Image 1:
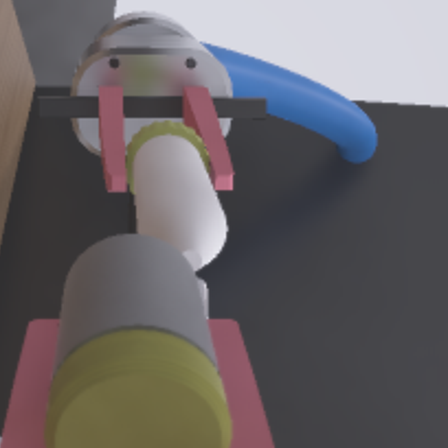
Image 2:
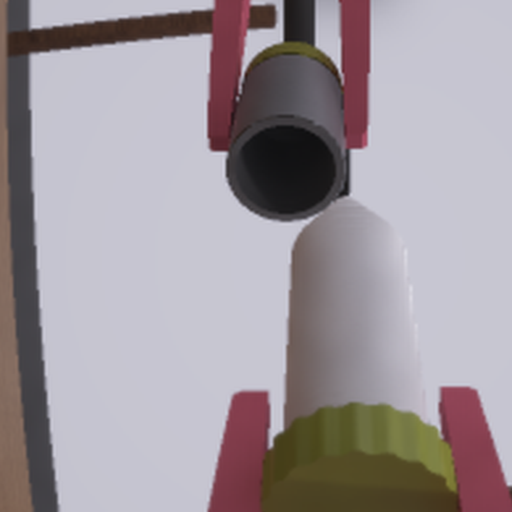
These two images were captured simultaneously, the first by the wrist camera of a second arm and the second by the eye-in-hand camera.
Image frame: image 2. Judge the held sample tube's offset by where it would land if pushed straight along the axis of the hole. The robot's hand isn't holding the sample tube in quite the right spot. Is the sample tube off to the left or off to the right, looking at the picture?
It's off to the right.
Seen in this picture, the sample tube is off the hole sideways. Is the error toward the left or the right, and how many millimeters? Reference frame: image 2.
Toward the right, 13.5 mm
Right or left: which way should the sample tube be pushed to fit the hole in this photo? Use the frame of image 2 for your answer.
It should be pushed to the left.
